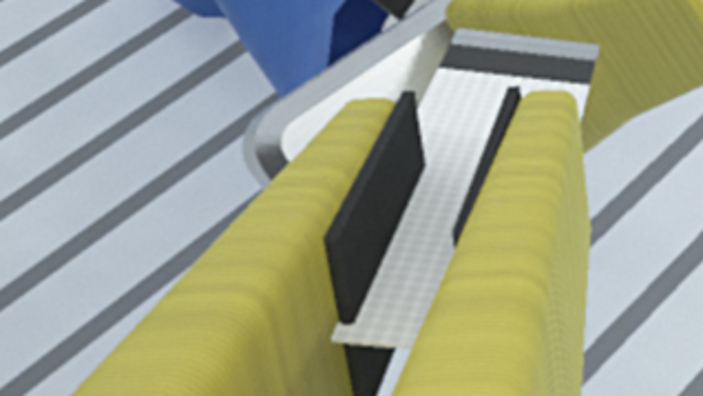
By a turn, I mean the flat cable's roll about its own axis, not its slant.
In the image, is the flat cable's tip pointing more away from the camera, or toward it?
Away
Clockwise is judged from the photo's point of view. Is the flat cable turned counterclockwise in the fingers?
No
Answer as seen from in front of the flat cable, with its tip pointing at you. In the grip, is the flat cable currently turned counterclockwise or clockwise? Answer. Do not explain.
Counterclockwise
